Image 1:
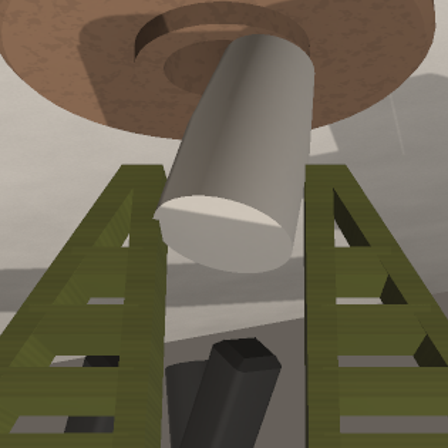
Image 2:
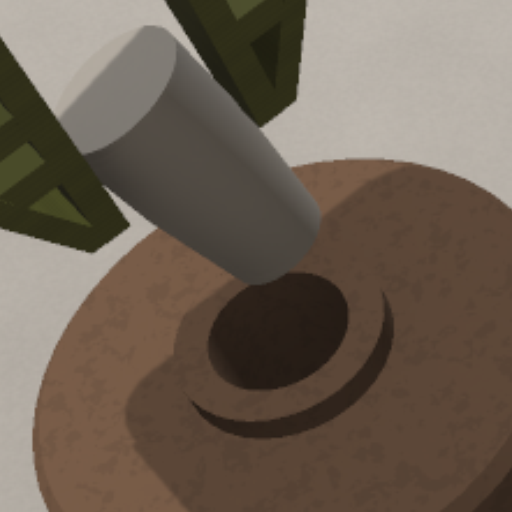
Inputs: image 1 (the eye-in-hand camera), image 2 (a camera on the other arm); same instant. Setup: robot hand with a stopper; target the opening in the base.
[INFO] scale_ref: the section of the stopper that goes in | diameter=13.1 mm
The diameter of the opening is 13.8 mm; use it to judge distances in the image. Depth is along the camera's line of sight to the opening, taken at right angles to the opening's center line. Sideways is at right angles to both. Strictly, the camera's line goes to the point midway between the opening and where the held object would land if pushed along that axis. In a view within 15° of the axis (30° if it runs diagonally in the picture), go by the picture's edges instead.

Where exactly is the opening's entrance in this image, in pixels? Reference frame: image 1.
(222, 70)
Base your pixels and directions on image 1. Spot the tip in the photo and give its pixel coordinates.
(268, 66)
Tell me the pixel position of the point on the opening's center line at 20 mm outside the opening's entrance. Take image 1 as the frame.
(224, 231)
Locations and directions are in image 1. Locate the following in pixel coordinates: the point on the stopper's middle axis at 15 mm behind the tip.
(238, 177)
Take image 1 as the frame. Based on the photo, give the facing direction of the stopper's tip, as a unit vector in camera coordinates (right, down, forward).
[0.20, -0.81, 0.55]
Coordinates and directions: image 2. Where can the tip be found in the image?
(277, 239)
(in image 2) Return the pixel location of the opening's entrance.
(278, 330)
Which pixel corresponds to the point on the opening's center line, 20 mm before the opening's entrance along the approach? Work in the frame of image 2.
(192, 187)
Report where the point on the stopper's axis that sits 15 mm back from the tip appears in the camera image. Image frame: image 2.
(169, 140)
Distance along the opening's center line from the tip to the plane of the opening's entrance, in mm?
3.2 mm
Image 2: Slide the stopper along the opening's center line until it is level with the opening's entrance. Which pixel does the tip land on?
(289, 261)
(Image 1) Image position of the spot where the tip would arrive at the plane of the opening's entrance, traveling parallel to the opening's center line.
(268, 41)
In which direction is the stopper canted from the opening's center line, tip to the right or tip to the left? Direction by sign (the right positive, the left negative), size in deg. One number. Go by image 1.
13
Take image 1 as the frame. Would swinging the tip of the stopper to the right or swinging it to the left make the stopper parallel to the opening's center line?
Left
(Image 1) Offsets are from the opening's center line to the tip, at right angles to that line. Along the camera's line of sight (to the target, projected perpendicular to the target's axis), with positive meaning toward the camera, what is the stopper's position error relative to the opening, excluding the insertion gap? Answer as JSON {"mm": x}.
{"mm": 6.4}
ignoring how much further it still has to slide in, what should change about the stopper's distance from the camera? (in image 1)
make it farther
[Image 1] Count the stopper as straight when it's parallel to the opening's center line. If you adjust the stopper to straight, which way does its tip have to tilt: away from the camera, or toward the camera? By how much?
Toward the camera, 12 degrees
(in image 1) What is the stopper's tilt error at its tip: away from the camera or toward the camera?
The tip is off by 12° away from the camera.
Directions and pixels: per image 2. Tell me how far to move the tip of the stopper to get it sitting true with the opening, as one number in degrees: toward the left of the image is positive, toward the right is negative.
15°
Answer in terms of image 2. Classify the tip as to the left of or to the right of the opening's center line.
Right
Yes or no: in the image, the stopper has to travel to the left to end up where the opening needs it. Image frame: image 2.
Yes
